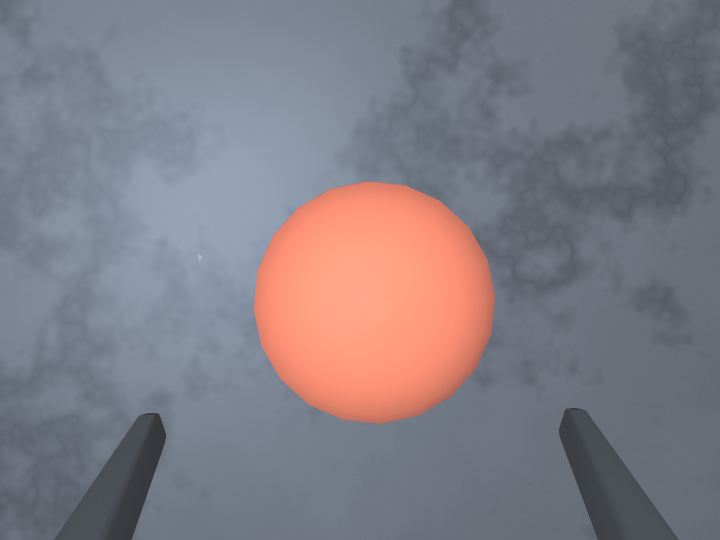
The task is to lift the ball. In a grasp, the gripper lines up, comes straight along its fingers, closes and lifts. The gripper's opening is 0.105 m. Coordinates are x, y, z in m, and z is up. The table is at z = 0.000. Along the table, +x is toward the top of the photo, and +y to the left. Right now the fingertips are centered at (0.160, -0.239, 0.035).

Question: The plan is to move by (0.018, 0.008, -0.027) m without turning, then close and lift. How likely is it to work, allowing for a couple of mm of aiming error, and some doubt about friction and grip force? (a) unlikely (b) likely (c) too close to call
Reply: a
